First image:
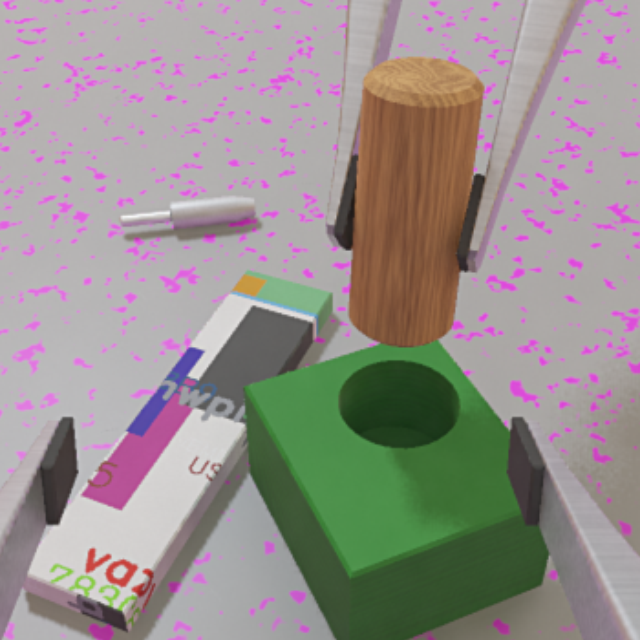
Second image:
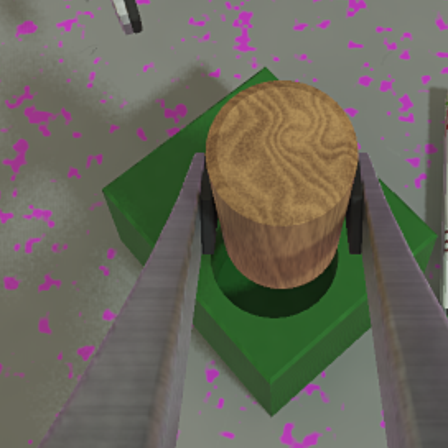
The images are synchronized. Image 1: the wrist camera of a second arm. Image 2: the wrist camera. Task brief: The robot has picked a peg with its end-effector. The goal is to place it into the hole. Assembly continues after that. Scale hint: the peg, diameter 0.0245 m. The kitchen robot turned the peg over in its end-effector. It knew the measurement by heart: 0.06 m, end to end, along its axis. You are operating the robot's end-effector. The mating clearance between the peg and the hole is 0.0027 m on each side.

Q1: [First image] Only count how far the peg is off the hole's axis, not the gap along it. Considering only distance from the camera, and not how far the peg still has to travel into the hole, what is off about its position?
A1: It is too far from the camera
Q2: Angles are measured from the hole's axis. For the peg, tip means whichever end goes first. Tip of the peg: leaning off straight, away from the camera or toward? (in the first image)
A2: Toward
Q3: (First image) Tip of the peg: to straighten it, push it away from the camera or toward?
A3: Away
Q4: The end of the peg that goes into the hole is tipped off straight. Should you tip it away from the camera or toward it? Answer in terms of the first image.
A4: away
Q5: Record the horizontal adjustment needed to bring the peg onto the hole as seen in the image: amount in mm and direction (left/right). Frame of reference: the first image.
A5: 1 mm right
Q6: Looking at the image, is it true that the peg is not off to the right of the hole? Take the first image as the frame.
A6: Yes
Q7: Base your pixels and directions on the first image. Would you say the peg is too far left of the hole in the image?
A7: Yes
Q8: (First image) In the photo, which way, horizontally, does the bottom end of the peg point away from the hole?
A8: Left
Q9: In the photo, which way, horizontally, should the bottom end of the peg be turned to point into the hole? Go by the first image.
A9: Right
